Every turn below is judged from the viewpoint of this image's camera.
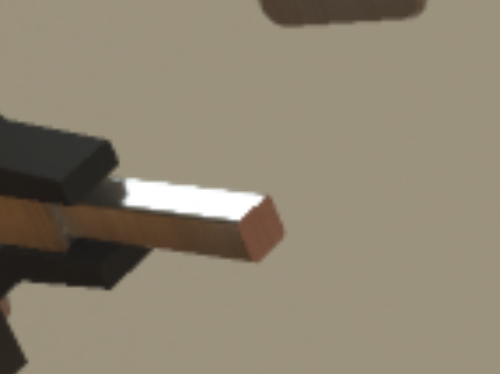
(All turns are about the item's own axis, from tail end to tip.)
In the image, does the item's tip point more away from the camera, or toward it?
Toward
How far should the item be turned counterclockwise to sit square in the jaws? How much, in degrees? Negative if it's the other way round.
0
